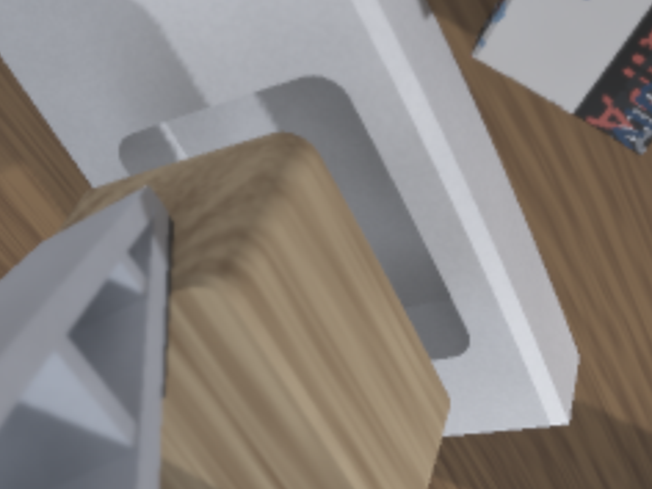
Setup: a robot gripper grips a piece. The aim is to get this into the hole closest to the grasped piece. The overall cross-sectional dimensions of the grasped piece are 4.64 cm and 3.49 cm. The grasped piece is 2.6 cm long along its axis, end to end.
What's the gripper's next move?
It's lined up and straight, so push it straight in.
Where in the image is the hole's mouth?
(296, 248)
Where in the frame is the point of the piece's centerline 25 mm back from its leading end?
(199, 450)
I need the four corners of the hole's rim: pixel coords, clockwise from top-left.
(106, 142), (333, 67), (478, 354), (268, 381)
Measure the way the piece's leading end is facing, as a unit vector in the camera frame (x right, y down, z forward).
[0.36, -0.70, 0.62]
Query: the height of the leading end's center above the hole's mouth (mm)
11 mm
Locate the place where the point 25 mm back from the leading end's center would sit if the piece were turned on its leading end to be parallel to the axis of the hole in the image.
(199, 450)
